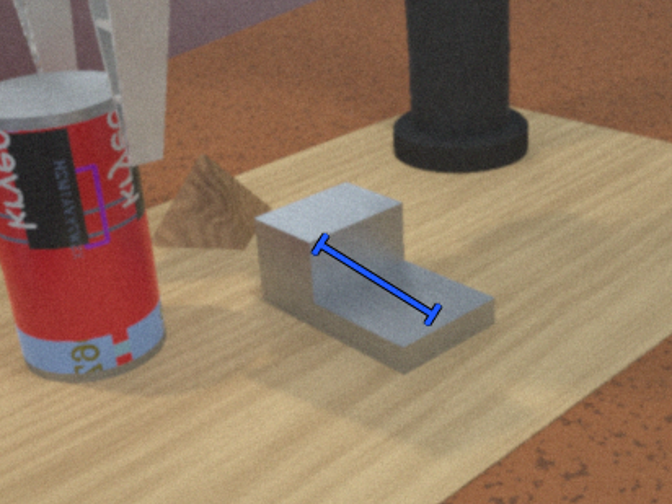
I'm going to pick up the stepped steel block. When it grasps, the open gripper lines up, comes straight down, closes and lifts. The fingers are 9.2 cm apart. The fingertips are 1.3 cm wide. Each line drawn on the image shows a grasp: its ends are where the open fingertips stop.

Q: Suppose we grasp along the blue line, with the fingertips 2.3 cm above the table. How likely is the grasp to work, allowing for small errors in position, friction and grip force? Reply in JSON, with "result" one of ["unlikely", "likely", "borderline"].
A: {"result": "unlikely"}
